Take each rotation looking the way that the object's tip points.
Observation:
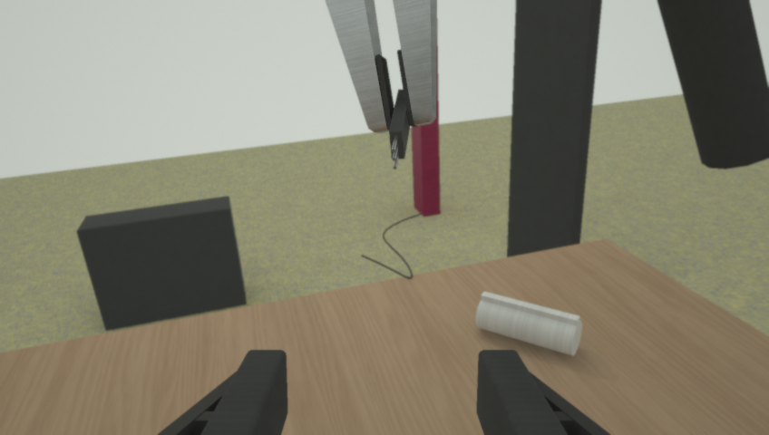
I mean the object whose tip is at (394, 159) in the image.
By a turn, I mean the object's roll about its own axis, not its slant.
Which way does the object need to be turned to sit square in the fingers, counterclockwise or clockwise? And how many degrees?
10.8 deg clockwise
